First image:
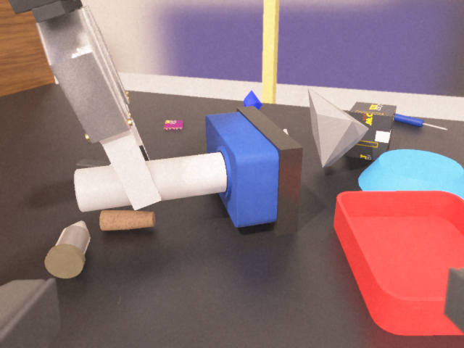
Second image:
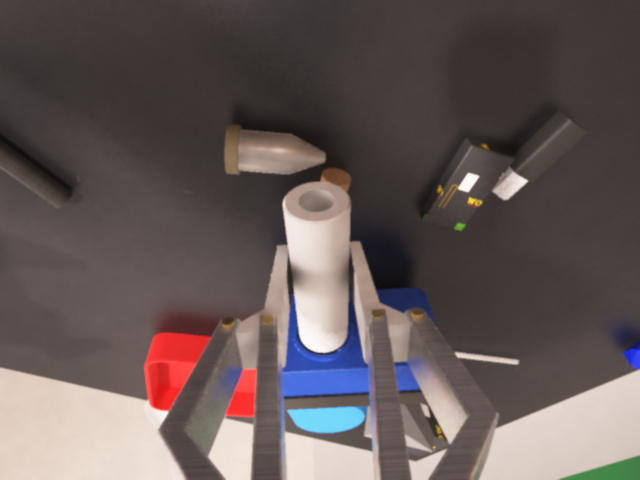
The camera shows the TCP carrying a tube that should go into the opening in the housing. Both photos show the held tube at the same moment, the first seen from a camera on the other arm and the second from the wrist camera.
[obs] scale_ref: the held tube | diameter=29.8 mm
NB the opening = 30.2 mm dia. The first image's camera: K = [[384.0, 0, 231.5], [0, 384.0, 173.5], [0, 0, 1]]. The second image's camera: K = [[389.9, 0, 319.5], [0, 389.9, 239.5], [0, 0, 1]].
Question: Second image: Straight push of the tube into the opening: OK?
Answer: Yes. It's lined up and straight, so slide it straight in.
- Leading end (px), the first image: (221, 172)
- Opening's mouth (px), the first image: (221, 172)
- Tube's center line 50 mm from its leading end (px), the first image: (154, 180)
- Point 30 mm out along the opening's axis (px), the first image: (182, 177)
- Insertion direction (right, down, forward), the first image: [0.96, -0.13, 0.23]
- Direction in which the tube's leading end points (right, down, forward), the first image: [0.96, -0.13, 0.23]
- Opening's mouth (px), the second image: (323, 330)
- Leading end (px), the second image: (323, 330)
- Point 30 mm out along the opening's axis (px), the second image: (322, 301)
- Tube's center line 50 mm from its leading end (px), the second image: (320, 277)
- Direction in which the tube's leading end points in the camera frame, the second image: [0.04, 0.72, 0.69]
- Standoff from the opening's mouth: 0.2 mm
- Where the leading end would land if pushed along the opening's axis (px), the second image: (323, 330)
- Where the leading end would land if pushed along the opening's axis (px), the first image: (221, 172)
